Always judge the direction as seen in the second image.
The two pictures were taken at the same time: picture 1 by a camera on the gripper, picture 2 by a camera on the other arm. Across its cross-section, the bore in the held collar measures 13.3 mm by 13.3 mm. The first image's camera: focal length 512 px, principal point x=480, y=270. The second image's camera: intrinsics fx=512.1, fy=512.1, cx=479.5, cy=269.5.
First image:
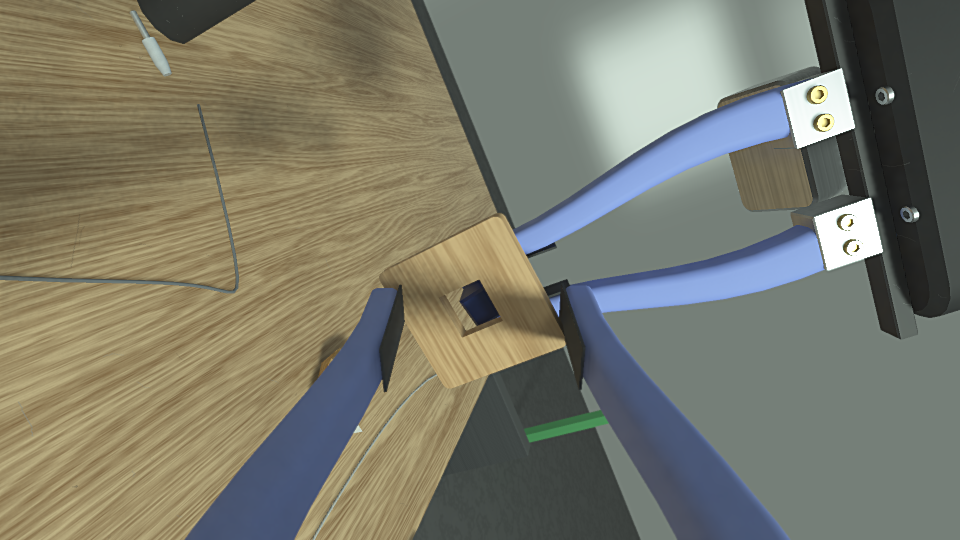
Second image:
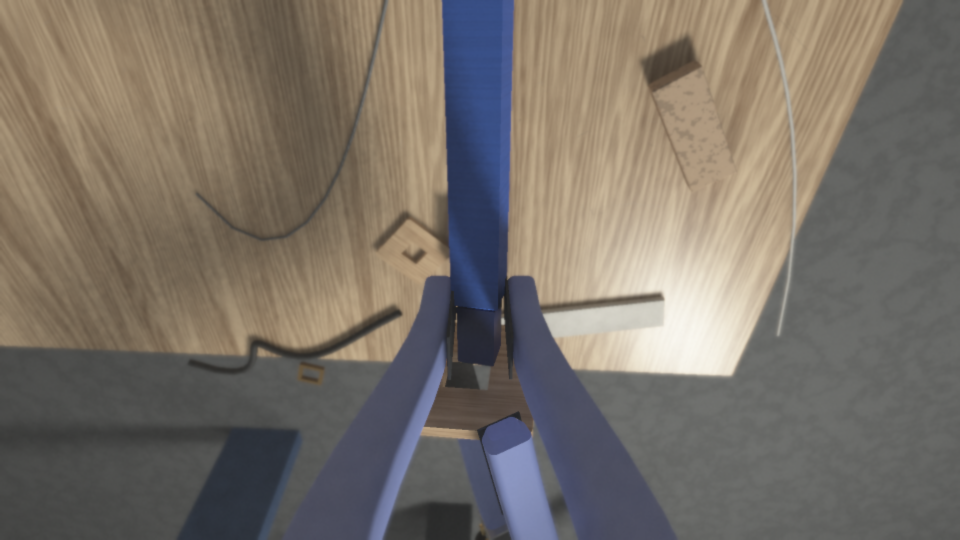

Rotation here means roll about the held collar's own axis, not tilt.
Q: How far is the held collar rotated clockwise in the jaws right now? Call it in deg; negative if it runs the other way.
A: 28.8
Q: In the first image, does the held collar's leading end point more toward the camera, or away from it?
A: away
